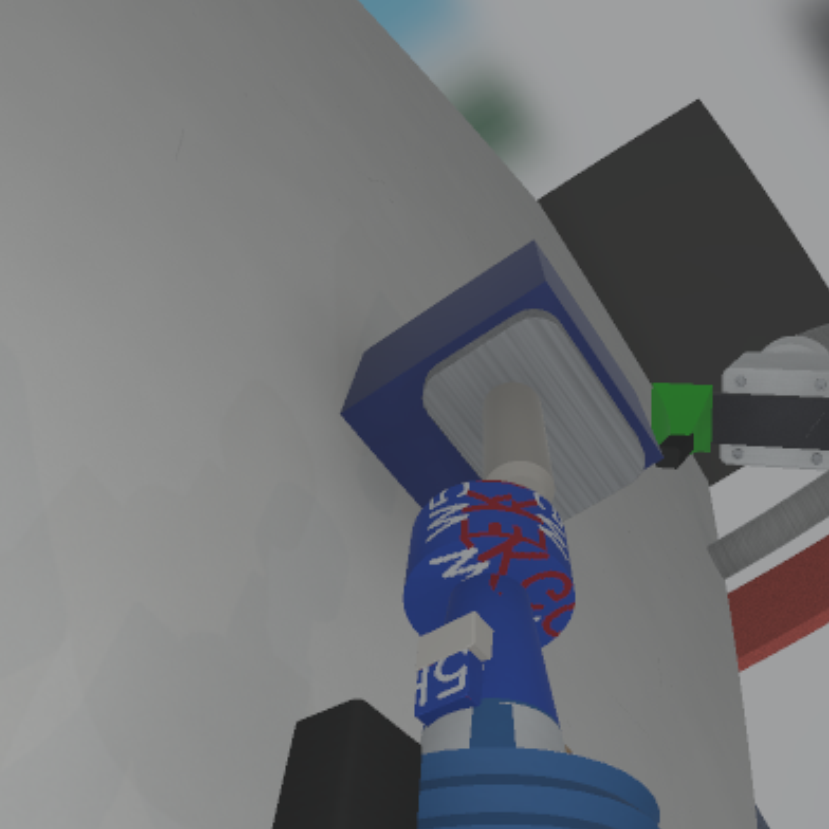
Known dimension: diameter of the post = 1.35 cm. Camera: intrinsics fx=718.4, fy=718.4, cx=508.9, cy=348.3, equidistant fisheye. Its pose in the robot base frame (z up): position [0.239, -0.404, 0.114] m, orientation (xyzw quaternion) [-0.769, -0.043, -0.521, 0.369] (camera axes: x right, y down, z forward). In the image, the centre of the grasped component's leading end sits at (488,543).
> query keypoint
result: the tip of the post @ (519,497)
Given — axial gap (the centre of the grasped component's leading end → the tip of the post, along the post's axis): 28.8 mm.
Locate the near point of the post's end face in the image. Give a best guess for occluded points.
(518,476)
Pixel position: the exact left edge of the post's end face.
(493,498)
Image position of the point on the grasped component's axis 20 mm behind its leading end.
(489,644)
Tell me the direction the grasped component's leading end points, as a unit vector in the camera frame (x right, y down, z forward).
[-0.03, -0.38, 0.92]
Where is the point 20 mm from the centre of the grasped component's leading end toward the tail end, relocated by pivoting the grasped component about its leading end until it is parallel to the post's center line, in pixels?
(490,644)
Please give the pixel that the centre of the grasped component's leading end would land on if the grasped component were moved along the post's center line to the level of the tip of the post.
(487,442)
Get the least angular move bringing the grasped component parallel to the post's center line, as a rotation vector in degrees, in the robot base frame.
[0, 0, 0]
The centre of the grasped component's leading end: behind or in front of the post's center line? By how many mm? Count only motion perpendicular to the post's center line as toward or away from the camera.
12 mm in front
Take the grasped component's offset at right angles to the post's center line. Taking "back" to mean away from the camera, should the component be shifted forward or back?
back
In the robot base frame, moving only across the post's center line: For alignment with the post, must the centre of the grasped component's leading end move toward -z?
Yes
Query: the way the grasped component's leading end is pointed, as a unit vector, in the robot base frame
[0.53, 0.85, 0.00]
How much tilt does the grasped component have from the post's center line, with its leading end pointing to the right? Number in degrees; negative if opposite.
0
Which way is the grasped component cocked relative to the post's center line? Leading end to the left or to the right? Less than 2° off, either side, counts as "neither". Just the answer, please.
neither
